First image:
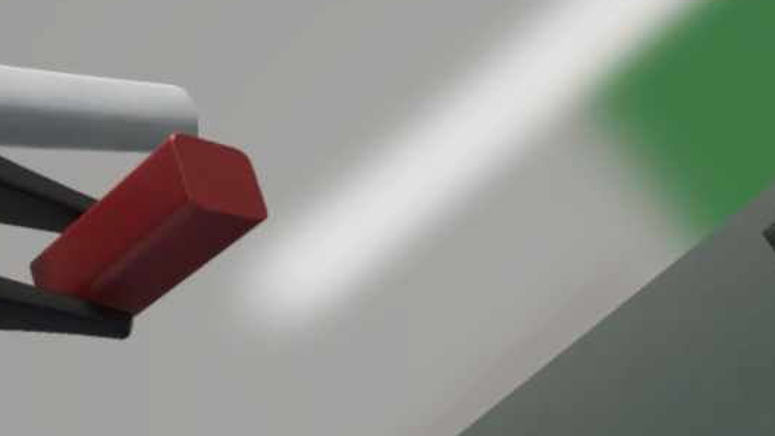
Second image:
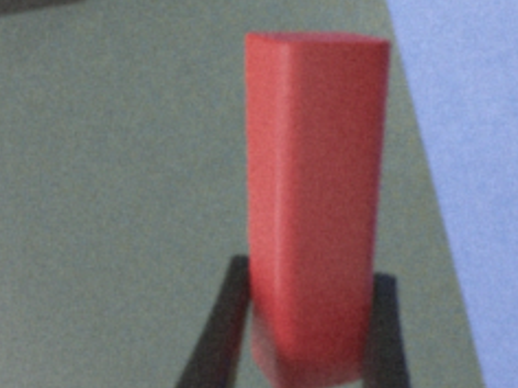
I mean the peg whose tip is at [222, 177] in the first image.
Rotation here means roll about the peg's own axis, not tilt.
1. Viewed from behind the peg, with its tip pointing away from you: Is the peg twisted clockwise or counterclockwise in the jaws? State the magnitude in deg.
27° clockwise
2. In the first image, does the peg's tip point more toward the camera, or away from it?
Toward
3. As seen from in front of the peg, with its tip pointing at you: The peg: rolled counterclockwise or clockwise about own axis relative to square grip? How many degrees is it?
27° counterclockwise
